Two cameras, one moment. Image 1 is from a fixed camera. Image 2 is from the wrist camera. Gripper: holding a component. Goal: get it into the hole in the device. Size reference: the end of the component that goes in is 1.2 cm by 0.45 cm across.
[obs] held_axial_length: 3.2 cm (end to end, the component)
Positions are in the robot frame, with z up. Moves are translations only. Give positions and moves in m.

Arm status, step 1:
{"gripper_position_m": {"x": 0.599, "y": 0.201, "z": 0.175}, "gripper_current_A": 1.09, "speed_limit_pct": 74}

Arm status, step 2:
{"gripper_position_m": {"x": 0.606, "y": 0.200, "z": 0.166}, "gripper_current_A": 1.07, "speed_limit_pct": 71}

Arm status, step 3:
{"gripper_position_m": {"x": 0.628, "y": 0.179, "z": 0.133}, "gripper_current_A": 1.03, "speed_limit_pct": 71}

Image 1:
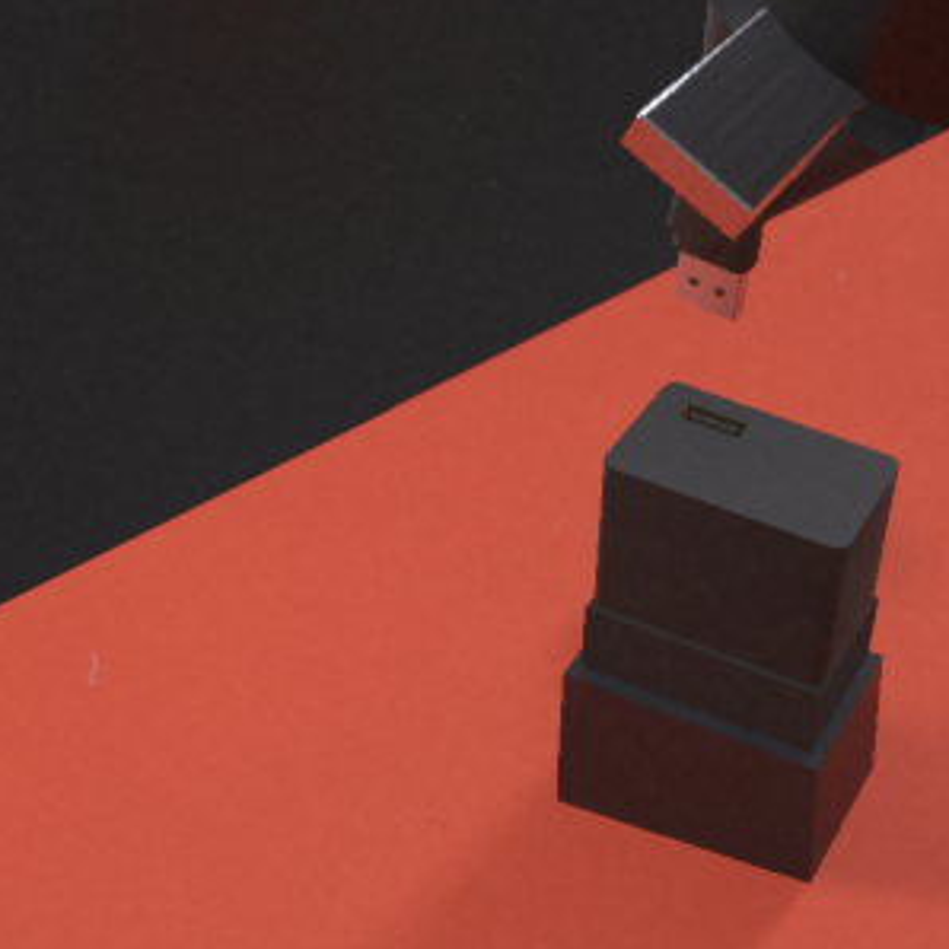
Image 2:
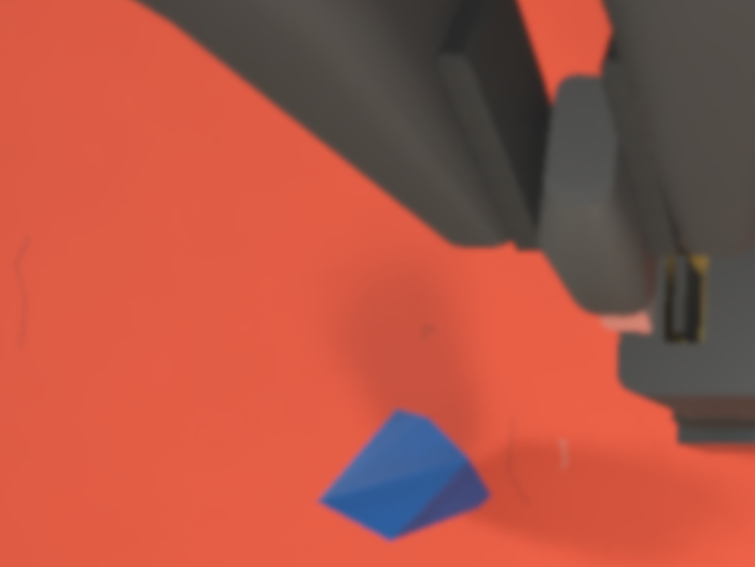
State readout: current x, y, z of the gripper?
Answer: {"x": 0.628, "y": 0.179, "z": 0.133}

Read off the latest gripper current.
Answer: 1.03 A

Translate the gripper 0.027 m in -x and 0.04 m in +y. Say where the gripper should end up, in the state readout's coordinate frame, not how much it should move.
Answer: {"x": 0.601, "y": 0.219, "z": 0.133}
